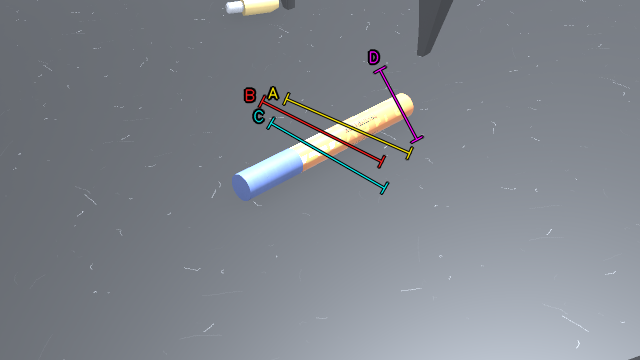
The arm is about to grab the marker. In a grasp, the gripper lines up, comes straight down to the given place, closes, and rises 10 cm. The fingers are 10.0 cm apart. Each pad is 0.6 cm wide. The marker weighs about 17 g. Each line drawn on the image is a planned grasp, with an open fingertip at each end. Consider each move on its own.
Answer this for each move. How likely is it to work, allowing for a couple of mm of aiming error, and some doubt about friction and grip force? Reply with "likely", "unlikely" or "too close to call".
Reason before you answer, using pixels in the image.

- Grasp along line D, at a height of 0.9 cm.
Open fingertips: [379, 69] and [416, 139]
Way in: clear.
The fingers overlap it by 0.7 cm from their tips.
They meet a corner or a slope.
That's too steep for friction to hold.
Answer: unlikely

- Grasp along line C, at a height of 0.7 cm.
Open fingertips: [270, 123] and [384, 188]
Way in: clear.
The fingers overlap it by 0.9 cm from their tips.
Width at the pads: 1.6 cm
Once gripped, the pads press on it head-on.
Weight: about 17 g
Center of mass: [329, 143], 0.9 cm horizontally from the middle of where it's gripped
The pads can hold that.
Answer: likely
